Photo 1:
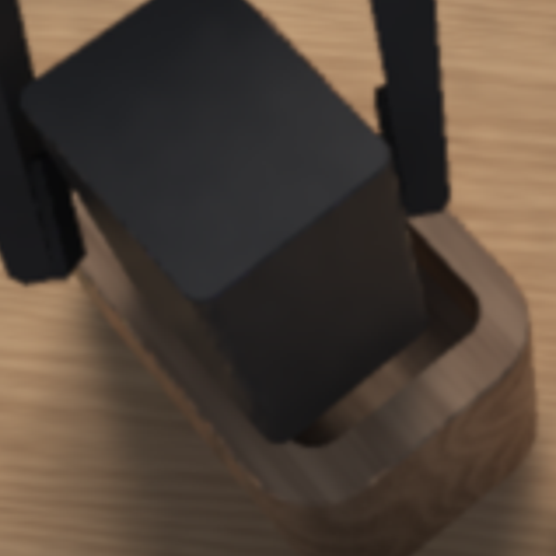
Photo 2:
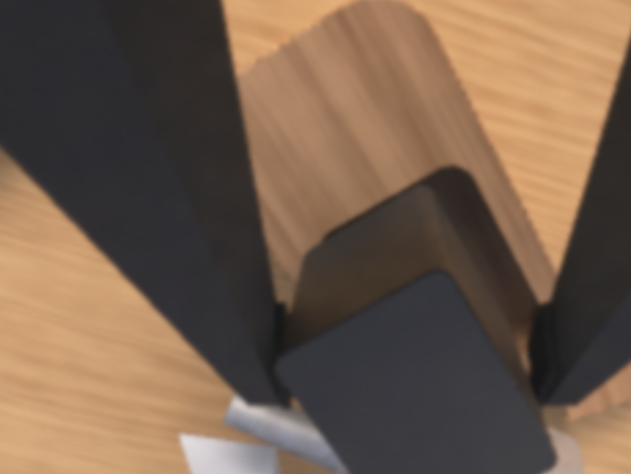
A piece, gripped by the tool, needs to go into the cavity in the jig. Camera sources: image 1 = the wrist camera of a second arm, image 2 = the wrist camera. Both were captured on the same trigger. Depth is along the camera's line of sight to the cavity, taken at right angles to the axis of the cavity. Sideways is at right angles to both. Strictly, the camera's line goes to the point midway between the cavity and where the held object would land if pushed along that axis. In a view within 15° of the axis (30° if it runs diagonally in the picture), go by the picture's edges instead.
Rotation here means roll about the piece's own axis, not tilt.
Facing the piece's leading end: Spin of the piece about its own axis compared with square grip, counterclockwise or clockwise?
Clockwise
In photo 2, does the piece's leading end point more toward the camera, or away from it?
Away
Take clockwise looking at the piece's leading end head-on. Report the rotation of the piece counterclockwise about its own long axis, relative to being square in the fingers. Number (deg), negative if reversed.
-31
